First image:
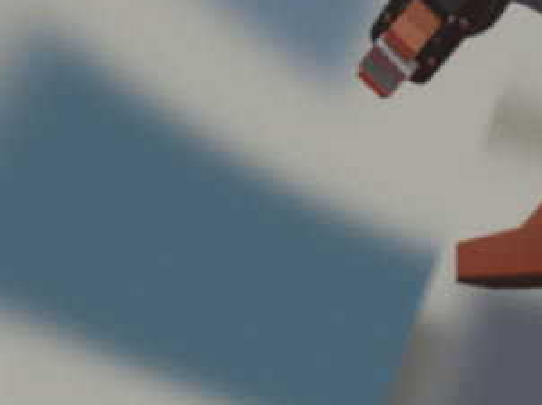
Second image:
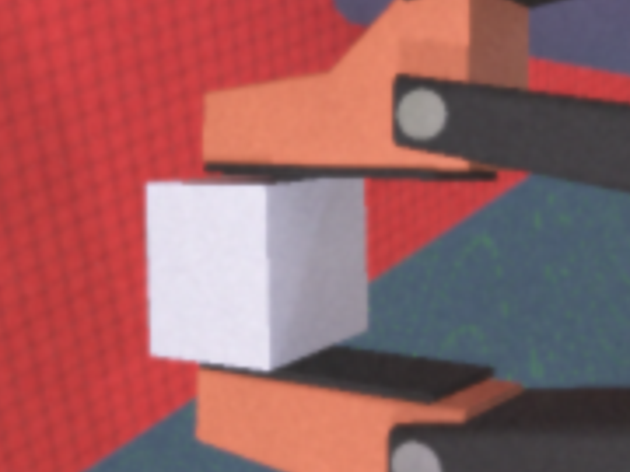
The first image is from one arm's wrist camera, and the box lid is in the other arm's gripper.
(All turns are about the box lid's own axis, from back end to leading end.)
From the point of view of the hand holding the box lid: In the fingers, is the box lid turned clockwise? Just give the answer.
No
